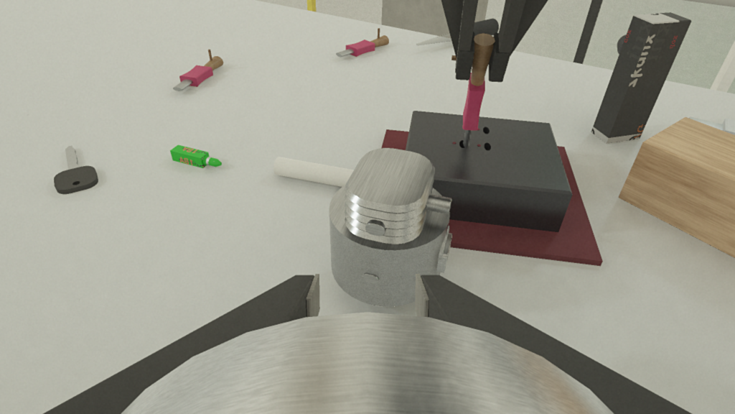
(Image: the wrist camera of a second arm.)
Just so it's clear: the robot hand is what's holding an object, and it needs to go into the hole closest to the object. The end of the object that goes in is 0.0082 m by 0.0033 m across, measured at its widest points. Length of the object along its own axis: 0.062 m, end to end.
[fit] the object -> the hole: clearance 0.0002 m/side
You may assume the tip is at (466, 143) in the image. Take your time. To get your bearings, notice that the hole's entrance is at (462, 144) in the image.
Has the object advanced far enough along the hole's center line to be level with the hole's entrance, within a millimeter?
Yes

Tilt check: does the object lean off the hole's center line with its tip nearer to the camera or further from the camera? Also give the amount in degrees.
11 degrees further
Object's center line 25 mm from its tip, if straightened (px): (473, 101)
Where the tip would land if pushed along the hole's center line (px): (466, 144)

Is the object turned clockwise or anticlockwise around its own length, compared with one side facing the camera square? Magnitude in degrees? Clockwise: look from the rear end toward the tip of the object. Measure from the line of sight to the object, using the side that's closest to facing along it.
Can't tell exactly from this view: somewhere between 0 degrees and 31 degrees anticlockwise. I'd look again from closer, or from another side.

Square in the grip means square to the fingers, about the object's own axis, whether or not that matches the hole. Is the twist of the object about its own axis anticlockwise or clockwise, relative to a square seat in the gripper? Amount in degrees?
Can't tell exactly from this view: probably between 20 degrees clockwise and 11 degrees anticlockwise. I'd look again from closer, or from another side.
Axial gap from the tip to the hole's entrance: 0.8 mm
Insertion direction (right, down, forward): [-0.02, 0.78, 0.62]
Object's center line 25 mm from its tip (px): (472, 106)
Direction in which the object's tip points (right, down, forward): [0.03, 0.66, 0.75]

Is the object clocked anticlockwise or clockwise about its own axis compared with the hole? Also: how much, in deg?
Unclear from this view: somewhere between 26 degrees clockwise and 5 degrees anticlockwise. A closer look or another angle would help.
